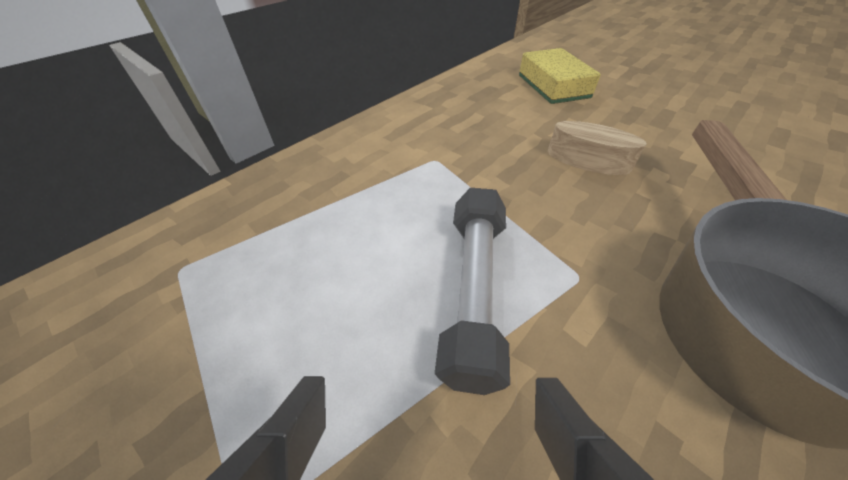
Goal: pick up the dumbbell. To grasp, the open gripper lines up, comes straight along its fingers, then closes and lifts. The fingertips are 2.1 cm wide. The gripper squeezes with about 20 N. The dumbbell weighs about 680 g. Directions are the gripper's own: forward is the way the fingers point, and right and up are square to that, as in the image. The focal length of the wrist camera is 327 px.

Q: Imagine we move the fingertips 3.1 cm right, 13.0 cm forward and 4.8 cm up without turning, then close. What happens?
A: It's held firmly, and lifts cleanly.
